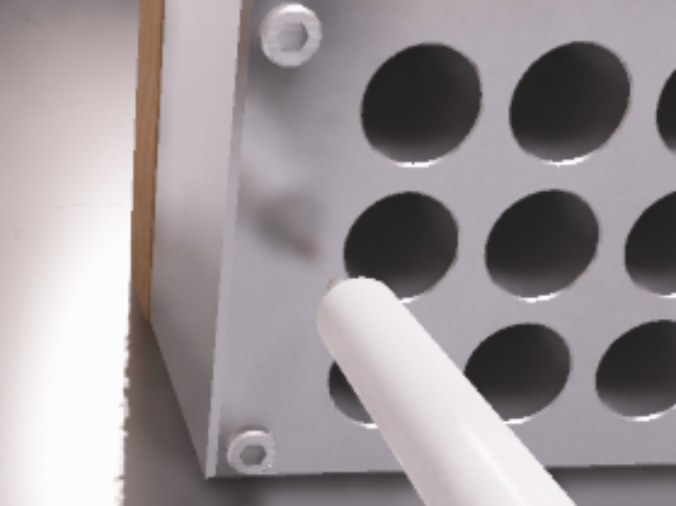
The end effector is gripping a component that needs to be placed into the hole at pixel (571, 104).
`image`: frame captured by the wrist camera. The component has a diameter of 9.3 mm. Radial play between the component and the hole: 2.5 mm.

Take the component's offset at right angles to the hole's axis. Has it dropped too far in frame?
Yes
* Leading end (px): (332, 282)
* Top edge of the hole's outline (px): (582, 43)
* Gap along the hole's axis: 4 mm
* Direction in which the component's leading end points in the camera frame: [0.00, -0.37, 0.93]
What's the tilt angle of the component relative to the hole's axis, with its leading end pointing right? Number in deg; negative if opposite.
+3.1
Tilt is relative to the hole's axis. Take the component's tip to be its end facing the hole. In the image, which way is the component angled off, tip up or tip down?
Tip down
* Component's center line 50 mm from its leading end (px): (467, 466)
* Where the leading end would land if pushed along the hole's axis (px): (324, 271)
